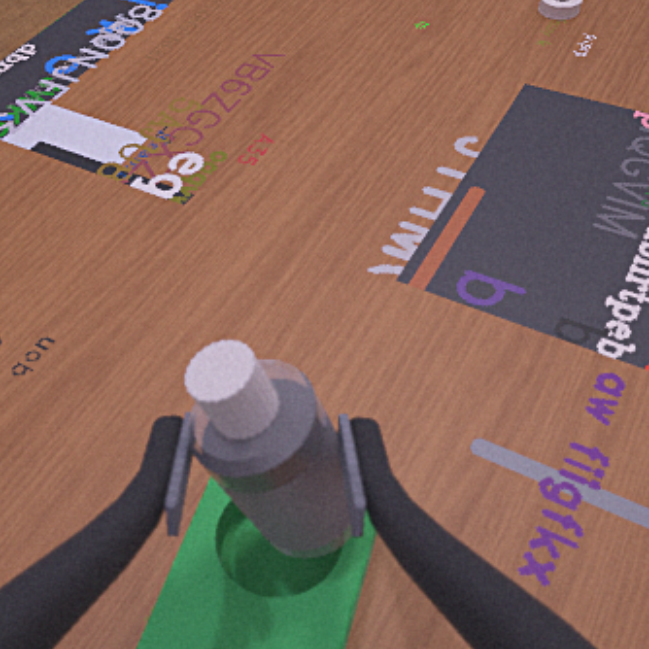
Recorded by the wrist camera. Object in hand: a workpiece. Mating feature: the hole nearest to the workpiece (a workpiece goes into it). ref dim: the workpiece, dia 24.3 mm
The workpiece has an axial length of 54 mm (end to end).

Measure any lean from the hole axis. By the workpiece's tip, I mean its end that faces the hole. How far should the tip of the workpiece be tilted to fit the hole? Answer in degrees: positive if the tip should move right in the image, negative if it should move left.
-14°

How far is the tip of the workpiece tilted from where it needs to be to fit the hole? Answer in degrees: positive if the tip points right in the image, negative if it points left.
+14°

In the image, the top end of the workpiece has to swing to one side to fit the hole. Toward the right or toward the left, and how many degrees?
Toward the right, 14°

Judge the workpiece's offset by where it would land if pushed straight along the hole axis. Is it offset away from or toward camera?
Away

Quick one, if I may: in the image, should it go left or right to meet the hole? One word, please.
left

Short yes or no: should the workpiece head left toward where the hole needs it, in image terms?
Yes

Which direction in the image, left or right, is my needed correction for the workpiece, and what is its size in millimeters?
Left, 8.4 mm
